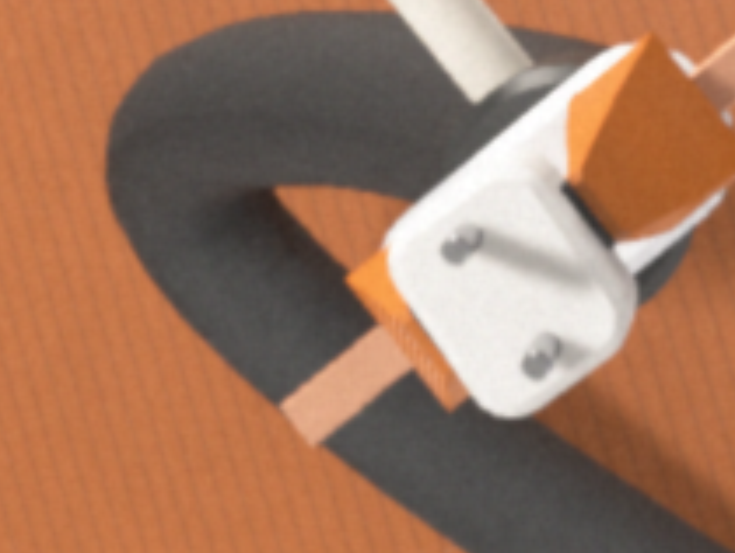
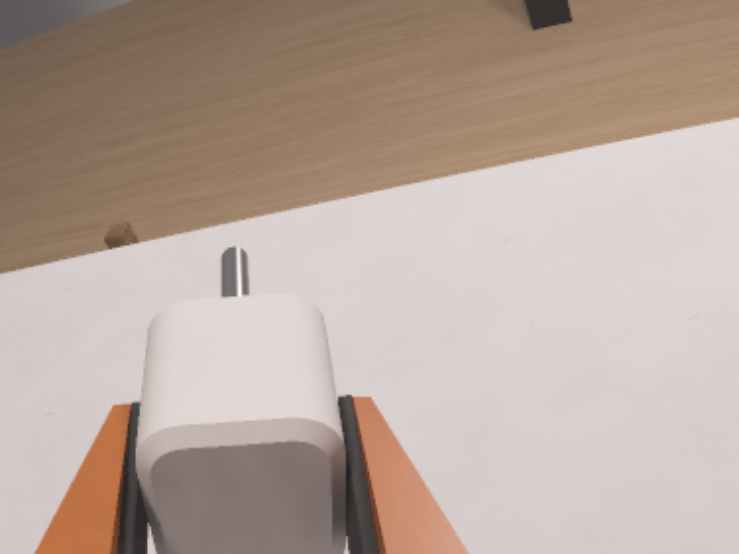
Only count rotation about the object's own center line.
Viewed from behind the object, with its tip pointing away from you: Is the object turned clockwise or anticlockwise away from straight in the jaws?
Anticlockwise
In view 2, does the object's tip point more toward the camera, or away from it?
Away
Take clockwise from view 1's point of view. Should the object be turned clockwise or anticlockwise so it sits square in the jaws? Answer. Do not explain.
Anticlockwise
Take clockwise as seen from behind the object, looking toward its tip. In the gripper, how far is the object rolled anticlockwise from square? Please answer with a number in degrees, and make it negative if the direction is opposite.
+3
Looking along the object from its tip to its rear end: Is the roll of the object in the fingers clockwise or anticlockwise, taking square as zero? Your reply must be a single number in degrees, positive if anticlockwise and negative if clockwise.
-3
